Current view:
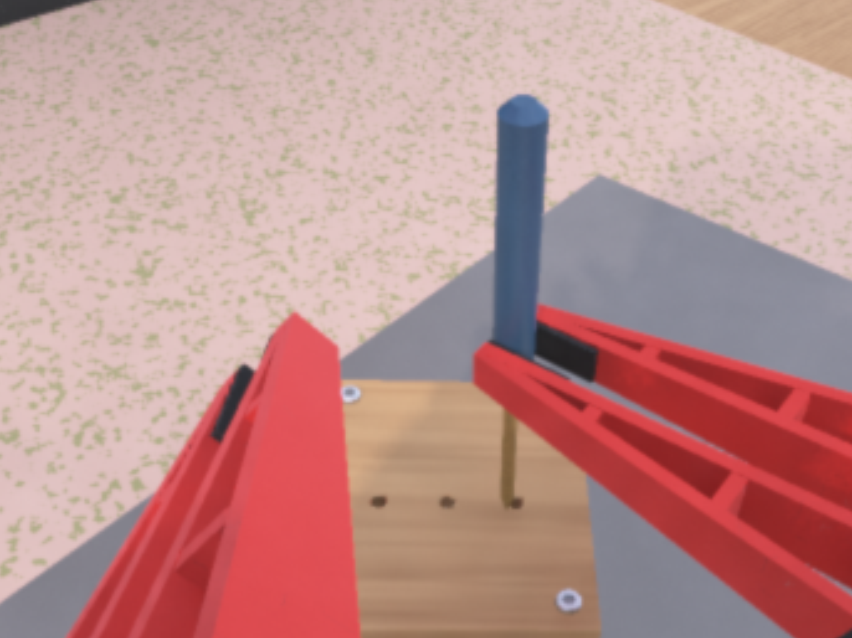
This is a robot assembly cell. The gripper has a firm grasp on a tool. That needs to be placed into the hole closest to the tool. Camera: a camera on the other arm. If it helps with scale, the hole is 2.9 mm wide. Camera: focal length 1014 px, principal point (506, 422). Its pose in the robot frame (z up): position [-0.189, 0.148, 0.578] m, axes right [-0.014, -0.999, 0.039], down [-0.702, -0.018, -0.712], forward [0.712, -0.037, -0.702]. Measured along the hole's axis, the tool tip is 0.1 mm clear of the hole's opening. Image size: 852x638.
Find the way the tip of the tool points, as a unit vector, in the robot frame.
[0.02, -0.01, -1.00]
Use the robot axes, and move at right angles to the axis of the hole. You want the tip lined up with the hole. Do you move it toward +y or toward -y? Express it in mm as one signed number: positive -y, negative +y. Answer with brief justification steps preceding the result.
Move to the right ≈ 1.7 mm, along [-0.07, -1.00, 0.00]
Move further from the camera ≈ 2.1 mm, along [1.00, -0.07, 0.00]
y: 1.7 × -1.0 + 2.1 × -0.07 = -1.8 mm
Final answer: 1.8
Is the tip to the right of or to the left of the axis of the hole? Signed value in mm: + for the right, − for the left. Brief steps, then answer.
Tip at (506, 509), hole at (515, 502)
Gap along the axis ≈ 0.1 mm
Pushed straight in, it lands at (506, 509)
Its miss has a component of 8.9 px to the left
Scale that way ≈ 5.16 px/mm
Offset = 8.9 / 5.16 = 1.7 mm
Final answer: -1.7
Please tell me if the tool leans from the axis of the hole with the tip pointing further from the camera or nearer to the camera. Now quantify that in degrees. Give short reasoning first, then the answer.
Tip at (506, 509)
50 mm back along its center line: (515, 308)
If it were straight, that would be at (518, 303)
The difference has a component of 4.9 px nearer to the camera
At about 3.92 px/mm, that's 4.9 / 3.92 = 1.3 mm
Its tail end leans asin(1.3 / 50) = 1° that way, so its tip points further from the camera
Final answer: Further, 1 degree
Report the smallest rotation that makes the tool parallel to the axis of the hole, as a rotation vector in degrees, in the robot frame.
[1, 1, 0]
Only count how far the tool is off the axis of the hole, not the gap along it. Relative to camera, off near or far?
Near
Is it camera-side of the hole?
Yes.
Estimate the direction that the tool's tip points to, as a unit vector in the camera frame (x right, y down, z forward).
[-0.03, 0.69, 0.72]
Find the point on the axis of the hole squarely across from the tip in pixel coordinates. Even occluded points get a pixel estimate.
(515, 501)
